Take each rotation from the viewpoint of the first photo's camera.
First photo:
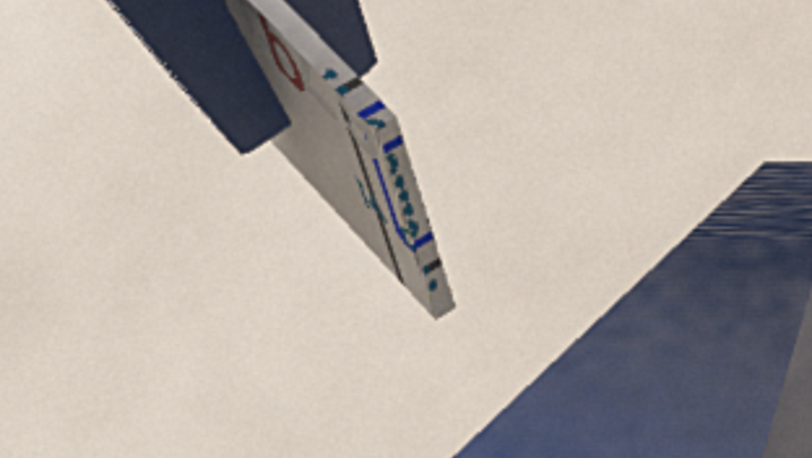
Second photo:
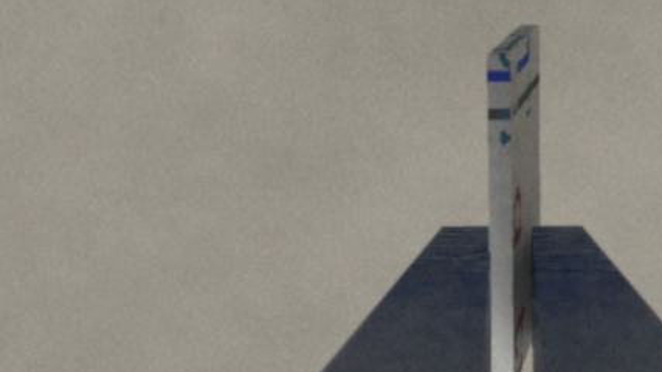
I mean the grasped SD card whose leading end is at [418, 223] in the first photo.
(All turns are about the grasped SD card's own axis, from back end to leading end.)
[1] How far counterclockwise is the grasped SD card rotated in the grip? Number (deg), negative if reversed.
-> -7
